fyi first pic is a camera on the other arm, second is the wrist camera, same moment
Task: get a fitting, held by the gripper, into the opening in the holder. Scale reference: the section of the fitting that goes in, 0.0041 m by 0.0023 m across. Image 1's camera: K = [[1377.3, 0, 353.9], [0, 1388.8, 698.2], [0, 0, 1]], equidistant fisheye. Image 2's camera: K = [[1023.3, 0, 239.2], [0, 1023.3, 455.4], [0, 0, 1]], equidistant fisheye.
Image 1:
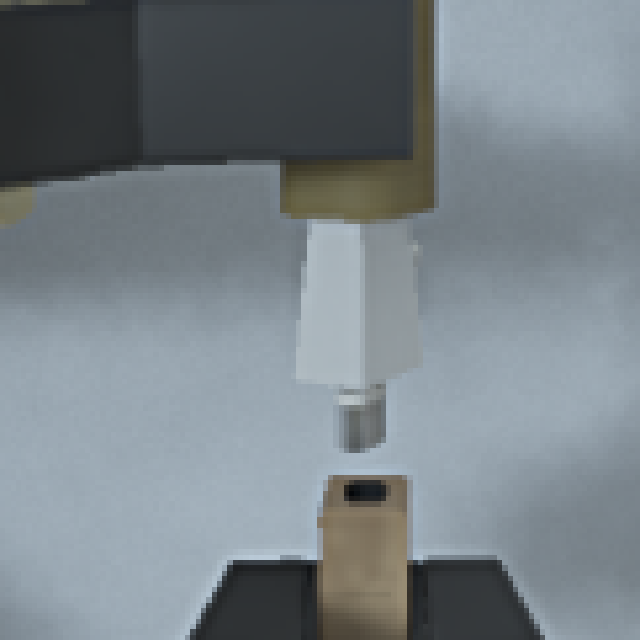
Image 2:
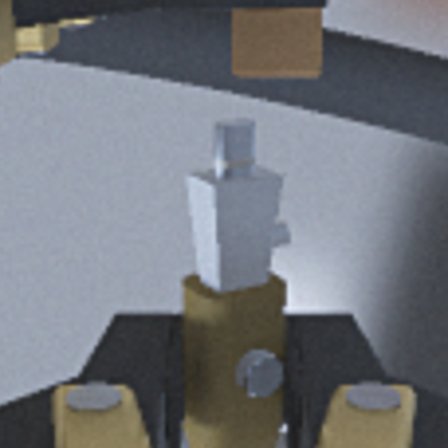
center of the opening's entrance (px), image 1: (365, 491)
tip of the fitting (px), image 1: (360, 443)
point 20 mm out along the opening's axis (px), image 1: (364, 212)
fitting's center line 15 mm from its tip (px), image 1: (359, 224)
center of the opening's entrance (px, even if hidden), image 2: (274, 71)
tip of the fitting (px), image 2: (235, 121)
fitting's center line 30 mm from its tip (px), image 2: (233, 408)
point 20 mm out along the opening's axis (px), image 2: (271, 274)
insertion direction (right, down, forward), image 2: [0.01, -0.86, -0.51]
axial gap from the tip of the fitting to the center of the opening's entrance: 4.8 mm
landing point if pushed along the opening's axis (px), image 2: (235, 71)
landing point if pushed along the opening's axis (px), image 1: (361, 510)

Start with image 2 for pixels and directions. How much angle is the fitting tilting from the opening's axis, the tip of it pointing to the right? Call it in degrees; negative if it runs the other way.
0

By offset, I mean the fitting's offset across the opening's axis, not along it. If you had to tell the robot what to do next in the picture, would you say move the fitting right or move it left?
I'd say move it right.

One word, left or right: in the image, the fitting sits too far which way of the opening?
left

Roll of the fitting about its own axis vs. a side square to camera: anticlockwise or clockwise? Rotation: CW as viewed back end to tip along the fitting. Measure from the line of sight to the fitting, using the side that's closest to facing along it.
clockwise

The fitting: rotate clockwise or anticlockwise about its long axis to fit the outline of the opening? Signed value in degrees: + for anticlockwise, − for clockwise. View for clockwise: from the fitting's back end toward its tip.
+31

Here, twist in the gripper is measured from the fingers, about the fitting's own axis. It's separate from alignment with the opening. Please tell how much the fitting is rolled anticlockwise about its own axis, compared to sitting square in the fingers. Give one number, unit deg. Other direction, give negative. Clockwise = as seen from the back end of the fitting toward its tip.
-31
